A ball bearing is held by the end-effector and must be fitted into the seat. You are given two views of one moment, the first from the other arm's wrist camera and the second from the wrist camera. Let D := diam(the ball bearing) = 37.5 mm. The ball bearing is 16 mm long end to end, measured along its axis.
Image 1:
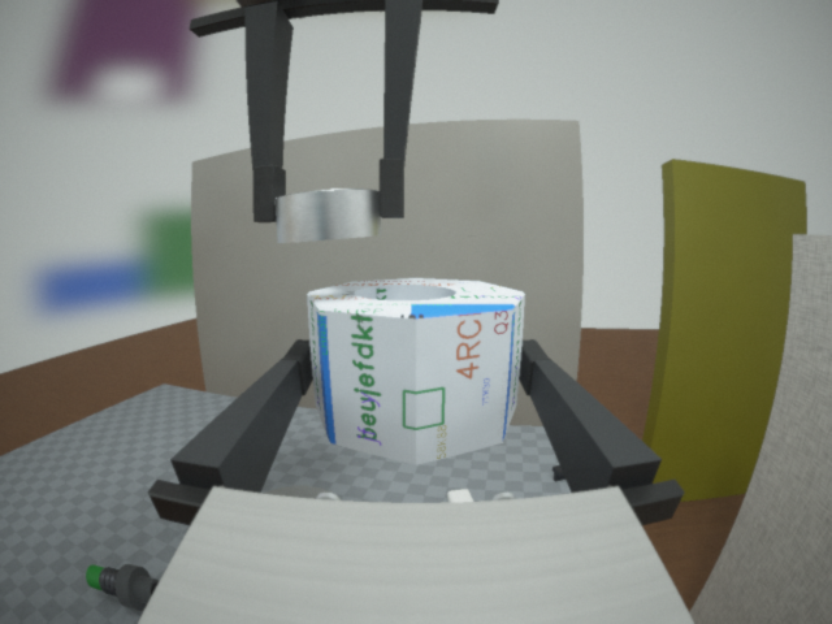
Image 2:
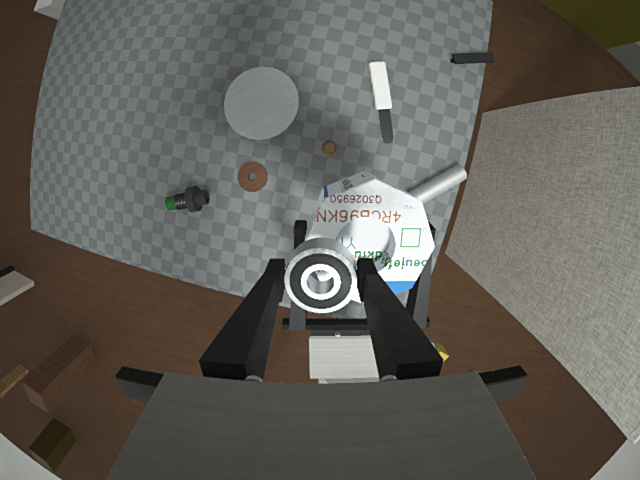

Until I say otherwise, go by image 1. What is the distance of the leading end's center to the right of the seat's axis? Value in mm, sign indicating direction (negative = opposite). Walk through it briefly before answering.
Leading end at [329, 238], seat at [405, 291]
Gap along the axis ≈ 20.4 mm
Pushed straight in, it lands at [331, 294]
Its miss has a component of 74.2 px to the left
Scale that way ≈ 2.71 px/mm
Offset = 74.2 / 2.71 = 27.4 mm
Answer: -27.4

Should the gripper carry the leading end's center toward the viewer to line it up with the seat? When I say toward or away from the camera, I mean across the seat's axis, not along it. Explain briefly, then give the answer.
Image 1: leading end at [329, 238], seat at [405, 291]
Image 2: leading end at [321, 269], seat at [365, 247]
Let g be the gap along the axis, d the offset away from image 1's camera, and s the offset to the right in image 1
s ≈ -27.3 mm
In image 1 it looks 19.4 mm out along the axis: 0.99 g + 0.16 d + 0.01 s = 19.4
In image 2 it looks 2.2 mm out along the axis: 0.37 g - 0.89 d + 0.27 s = 2.2
Solving: g = 20.2 mm, d = -2.3 mm
Answer: No

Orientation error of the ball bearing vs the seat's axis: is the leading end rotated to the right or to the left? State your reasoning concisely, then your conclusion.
Leading end at [329, 238]
10 mm back along its center line: [328, 210]
If it were straight, that would be at [329, 210]
The difference has a component of 1.3 px to the left
At about 2.78 px/mm, that's 1.3 / 2.78 = 0.5 mm
Its tail end leans asin(0.5 / 10) = 3° that way, so its leading end points to the right
Answer: Right
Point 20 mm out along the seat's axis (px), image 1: [405, 238]
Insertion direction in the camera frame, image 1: [0.00, 0.98, 0.21]
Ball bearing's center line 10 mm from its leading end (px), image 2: [321, 277]
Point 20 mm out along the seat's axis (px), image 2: [370, 259]
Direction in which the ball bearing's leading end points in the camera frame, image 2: [0.05, -0.33, 0.94]
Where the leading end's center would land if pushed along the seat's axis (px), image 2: [321, 255]
